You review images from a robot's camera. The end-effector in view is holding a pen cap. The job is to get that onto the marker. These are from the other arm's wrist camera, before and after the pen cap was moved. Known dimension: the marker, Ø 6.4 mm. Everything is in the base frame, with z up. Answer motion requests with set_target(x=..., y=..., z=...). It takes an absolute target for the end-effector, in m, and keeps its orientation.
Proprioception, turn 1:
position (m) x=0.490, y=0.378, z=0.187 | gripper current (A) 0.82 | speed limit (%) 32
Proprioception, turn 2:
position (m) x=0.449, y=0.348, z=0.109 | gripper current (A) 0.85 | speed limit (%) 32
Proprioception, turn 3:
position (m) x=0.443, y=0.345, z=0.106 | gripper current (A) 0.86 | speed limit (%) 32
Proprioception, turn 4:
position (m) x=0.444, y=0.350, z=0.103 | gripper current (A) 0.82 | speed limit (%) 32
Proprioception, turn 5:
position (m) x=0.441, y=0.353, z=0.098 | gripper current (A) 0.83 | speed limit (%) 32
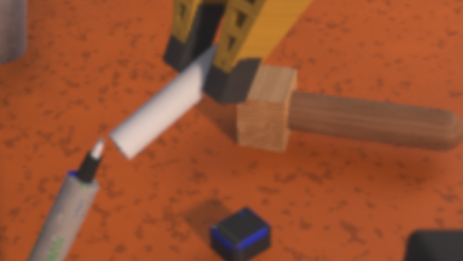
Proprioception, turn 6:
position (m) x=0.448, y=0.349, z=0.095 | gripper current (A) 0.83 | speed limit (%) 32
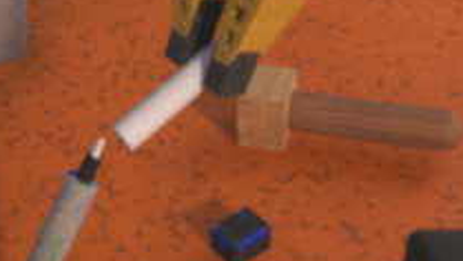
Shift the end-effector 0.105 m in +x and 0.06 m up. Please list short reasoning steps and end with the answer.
Now at x=0.448, y=0.349, z=0.095
Move by x=0.105, y=0.000, z=0.060
x: 0.448 + 0.105 = 0.553
y: 0.349 + 0.000 = 0.349
z: 0.095 + 0.060 = 0.155
Final answer: set_target(x=0.553, y=0.349, z=0.155)

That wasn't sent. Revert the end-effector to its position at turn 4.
set_target(x=0.444, y=0.350, z=0.103)
